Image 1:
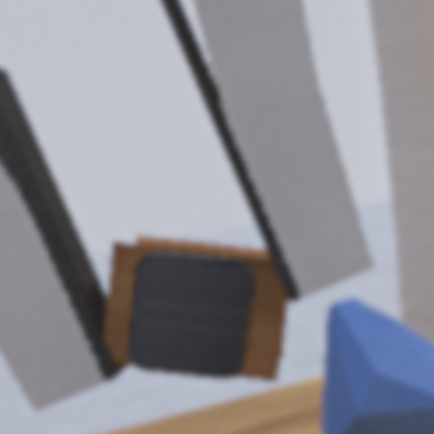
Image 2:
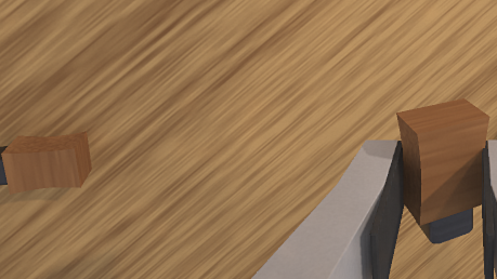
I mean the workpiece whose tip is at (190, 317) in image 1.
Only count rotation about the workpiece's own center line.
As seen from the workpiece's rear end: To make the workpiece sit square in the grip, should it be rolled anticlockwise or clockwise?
Clockwise

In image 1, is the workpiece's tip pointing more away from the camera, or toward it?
Toward

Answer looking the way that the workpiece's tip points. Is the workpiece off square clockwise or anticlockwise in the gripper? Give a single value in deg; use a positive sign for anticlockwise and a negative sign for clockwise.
29.2
